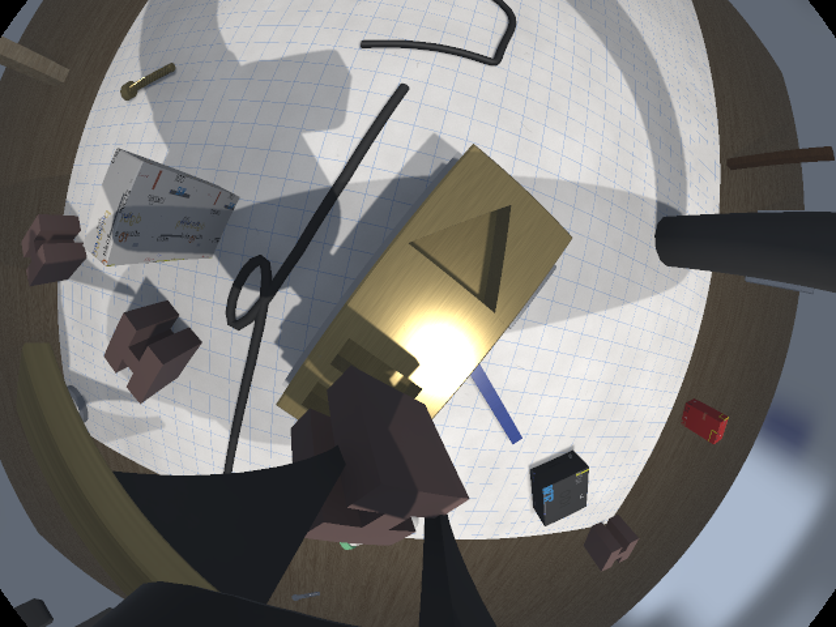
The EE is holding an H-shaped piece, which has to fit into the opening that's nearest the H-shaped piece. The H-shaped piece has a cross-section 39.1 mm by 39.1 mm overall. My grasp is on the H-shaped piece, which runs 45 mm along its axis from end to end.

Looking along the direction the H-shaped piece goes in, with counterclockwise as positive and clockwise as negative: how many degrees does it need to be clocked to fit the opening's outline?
4°
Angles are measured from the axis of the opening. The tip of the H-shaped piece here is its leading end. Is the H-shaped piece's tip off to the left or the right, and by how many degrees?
The left, 15°
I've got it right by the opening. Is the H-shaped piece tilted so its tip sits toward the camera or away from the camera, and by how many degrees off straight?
Tip toward the camera, 18°
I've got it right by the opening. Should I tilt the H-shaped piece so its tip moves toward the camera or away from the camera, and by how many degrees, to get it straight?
Tip away from the camera, 18°
